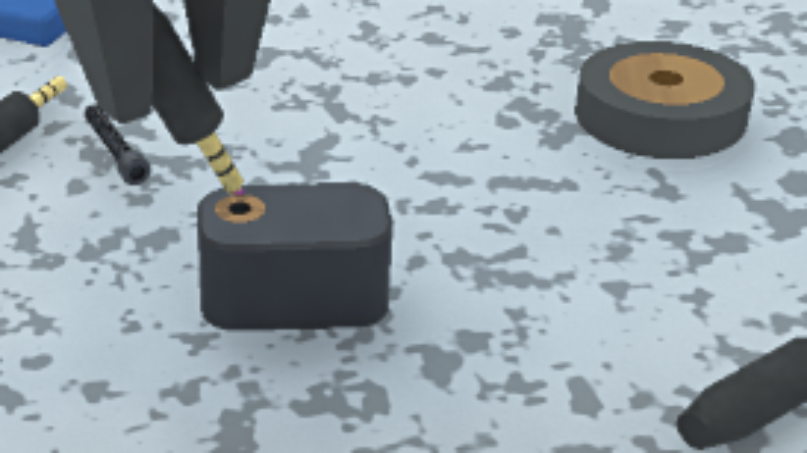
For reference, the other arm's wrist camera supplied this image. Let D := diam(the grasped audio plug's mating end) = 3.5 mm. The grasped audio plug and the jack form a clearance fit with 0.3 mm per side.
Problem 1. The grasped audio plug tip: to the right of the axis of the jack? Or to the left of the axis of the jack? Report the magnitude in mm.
left, 0.7 mm
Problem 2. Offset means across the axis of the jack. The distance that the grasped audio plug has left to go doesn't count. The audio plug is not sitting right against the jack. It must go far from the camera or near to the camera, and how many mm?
Far from the camera, by 4.8 mm.
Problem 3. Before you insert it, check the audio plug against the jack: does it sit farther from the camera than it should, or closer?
Closer
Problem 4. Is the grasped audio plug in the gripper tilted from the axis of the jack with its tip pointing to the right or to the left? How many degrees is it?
right, 24°
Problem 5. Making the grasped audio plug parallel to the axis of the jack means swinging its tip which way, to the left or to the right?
left
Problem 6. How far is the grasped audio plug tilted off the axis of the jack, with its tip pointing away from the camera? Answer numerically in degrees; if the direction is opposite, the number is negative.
7
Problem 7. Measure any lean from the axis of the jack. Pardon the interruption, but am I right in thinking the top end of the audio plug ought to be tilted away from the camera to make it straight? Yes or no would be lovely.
Yes
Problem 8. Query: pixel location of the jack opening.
[240, 208]
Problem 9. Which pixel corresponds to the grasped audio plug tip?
[235, 186]
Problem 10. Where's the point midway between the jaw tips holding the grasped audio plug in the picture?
[175, 96]
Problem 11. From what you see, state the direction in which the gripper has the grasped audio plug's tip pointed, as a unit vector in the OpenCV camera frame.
[0.48, 0.66, 0.58]
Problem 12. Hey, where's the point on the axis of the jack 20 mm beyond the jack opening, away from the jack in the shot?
[238, 103]
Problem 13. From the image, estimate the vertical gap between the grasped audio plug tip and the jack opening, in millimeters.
7.3 mm
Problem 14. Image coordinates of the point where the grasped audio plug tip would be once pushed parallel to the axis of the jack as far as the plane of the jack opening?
[236, 224]
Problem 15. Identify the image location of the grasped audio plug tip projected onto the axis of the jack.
[239, 171]
